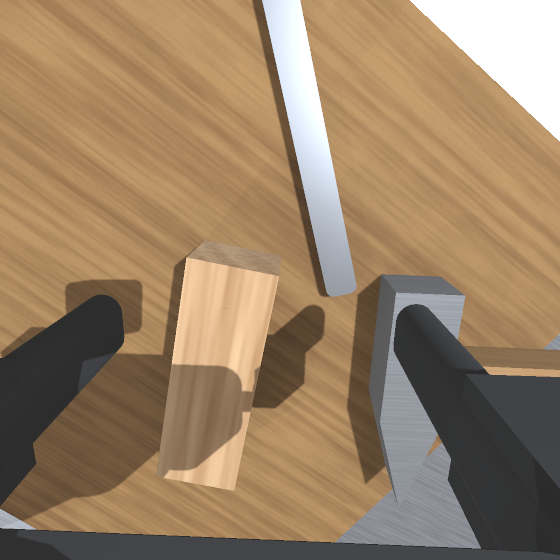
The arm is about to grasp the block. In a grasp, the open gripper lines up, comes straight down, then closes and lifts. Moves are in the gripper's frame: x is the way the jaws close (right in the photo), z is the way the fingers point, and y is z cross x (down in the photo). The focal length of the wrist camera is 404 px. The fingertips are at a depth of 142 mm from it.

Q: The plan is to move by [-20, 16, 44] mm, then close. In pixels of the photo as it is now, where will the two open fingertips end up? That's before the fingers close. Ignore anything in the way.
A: [122, 317] and [323, 324]

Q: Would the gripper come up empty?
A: No

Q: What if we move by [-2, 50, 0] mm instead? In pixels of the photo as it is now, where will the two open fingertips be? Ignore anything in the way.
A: [130, 442] and [374, 451]

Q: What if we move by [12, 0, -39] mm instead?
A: [109, 382] and [476, 395]
